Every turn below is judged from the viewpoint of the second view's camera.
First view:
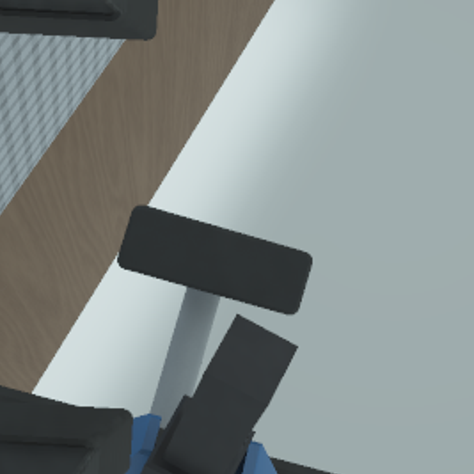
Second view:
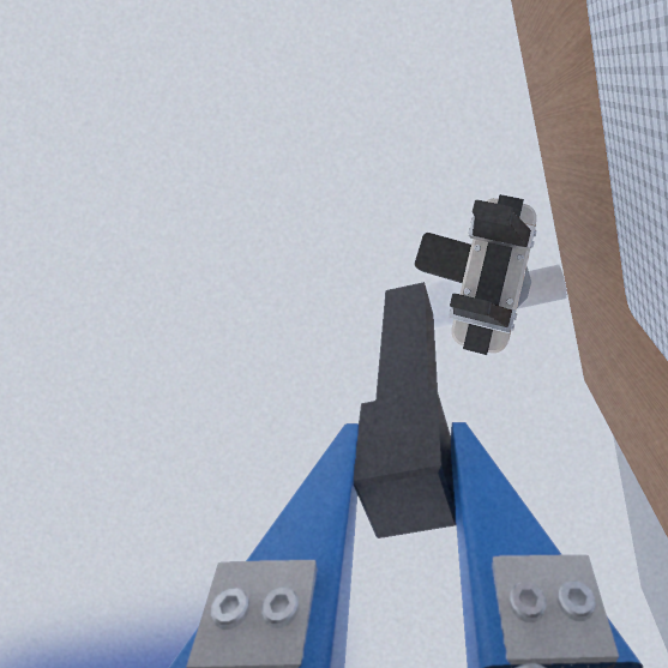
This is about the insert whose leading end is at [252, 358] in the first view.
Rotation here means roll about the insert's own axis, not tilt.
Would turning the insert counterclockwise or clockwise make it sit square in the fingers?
clockwise

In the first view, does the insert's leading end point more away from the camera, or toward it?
toward

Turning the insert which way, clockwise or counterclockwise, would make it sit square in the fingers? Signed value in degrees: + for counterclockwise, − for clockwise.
-14

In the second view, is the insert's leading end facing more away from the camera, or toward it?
away
